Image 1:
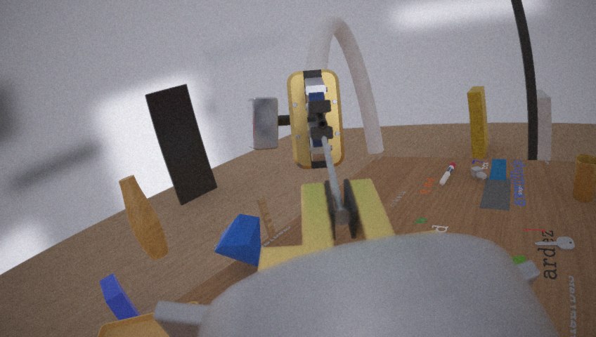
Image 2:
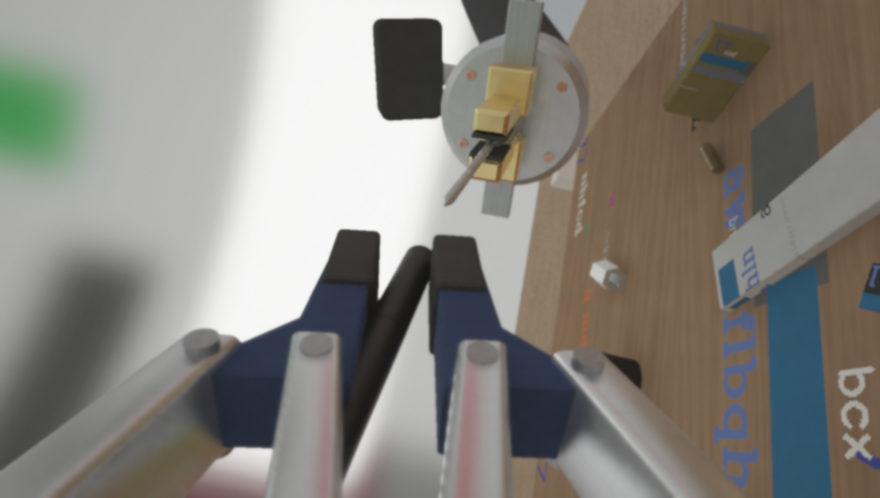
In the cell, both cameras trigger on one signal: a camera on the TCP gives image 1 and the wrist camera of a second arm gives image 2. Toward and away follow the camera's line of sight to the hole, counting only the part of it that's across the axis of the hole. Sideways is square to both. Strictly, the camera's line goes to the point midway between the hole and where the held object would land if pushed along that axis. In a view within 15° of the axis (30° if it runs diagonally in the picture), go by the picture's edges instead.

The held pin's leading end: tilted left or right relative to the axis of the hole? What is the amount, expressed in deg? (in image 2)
4.4 degrees left

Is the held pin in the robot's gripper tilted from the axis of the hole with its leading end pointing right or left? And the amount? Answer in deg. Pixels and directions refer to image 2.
4.4 degrees left

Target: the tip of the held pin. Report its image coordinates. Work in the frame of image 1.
(323, 136)

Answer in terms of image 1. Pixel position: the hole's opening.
(322, 124)

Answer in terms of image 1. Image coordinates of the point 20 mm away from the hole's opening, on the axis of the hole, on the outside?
(325, 132)

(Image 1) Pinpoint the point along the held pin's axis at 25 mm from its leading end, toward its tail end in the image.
(327, 153)

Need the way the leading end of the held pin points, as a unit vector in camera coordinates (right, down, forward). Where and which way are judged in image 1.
[0.00, -0.47, 0.88]

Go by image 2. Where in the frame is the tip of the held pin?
(444, 206)

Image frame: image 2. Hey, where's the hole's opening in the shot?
(420, 258)

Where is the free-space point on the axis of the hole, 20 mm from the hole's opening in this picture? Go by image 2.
(437, 224)

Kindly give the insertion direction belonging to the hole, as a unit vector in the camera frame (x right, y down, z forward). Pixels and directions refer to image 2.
[-0.19, 0.44, -0.88]

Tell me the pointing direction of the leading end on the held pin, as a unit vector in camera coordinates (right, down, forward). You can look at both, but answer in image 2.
[-0.27, 0.42, -0.86]

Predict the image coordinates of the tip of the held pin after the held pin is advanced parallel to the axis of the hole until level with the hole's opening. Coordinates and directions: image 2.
(420, 252)

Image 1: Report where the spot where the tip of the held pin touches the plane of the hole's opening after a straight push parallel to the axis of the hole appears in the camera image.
(320, 124)

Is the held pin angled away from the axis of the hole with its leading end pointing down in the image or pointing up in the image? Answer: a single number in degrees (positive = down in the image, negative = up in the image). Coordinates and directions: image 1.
-4.6

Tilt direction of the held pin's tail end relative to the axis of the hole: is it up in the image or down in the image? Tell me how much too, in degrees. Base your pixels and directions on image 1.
4.6 degrees down
